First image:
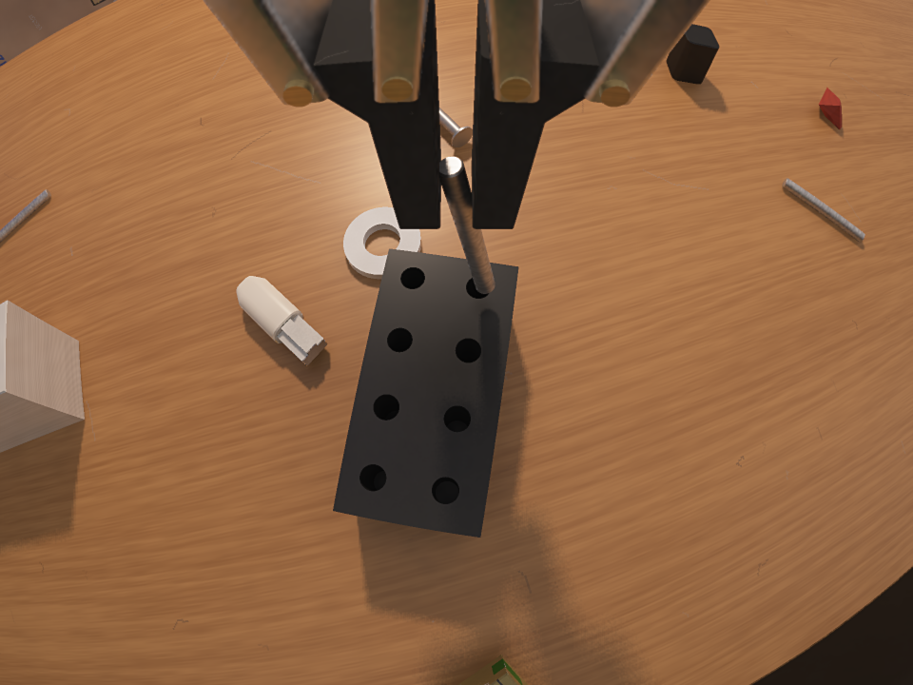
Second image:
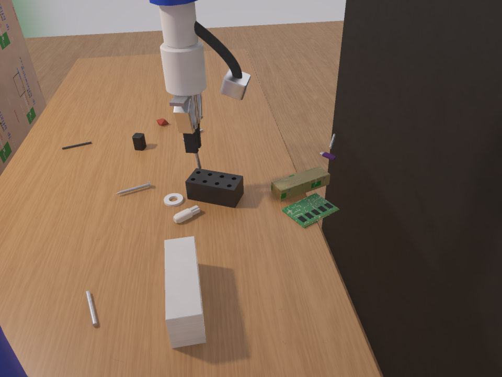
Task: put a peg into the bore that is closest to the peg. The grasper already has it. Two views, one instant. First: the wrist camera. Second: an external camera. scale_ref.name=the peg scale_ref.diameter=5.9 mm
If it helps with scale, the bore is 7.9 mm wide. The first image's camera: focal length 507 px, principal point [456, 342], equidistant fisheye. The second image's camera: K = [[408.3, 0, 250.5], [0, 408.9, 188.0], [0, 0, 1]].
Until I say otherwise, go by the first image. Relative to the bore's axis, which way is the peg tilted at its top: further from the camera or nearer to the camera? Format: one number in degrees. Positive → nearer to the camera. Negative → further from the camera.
-1
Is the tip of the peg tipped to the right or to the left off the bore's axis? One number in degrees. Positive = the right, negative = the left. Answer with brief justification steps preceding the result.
Tip at [485, 285]
50 mm back along its center line: [454, 181]
If it were straight, that would be at [497, 187]
The difference has a component of 43.8 px to the left
At about 4.66 px/mm, that's 43.8 / 4.66 = 9.4 mm
Its top leans asin(9.4 / 50) = 11° that way, so its tip points to the right
Final answer: 11
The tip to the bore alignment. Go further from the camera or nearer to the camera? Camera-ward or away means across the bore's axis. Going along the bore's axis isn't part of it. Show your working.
The first image: tip at [485, 285], bore at [478, 287]
The second image: tip at [199, 168], bore at [198, 172]
Let g be the gap along the axis, d the offset away from the first image's camera, and s the offset to the right in the first image
s ≈ 2.2 mm
In the first image it looks 0.7 mm out along the axis: 0.42 g + 0.91 d - 0.01 s = 0.7
In the second image it looks 6.9 mm out along the axis: 0.84 g + 0.23 d + 0.49 s = 6.9
Solving: g = 7.7 mm, d = -2.8 mm
Final answer: Further
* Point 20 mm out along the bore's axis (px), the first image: [481, 257]
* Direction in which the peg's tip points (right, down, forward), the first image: [0.18, 0.36, 0.92]
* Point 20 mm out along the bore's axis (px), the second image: [197, 162]
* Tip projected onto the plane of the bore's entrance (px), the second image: [200, 172]
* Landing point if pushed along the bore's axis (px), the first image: [484, 296]
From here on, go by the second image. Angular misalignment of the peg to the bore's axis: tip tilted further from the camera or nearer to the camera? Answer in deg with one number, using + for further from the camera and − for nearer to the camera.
9
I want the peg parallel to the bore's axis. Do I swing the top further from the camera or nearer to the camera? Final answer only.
Further
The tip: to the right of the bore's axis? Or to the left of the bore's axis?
Right
